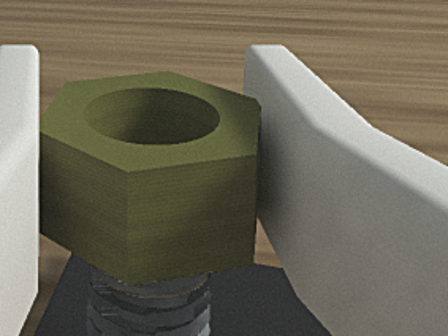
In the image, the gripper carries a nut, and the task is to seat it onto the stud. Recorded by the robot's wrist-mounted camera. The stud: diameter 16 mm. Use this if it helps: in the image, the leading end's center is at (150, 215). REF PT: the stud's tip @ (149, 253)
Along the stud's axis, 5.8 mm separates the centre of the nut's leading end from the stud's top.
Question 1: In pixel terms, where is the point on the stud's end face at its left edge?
(92, 248)

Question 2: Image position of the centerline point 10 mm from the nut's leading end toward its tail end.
(150, 141)

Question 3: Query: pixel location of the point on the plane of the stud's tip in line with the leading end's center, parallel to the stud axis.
(149, 257)

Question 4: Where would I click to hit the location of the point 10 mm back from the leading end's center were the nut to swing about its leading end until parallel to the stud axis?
(152, 141)
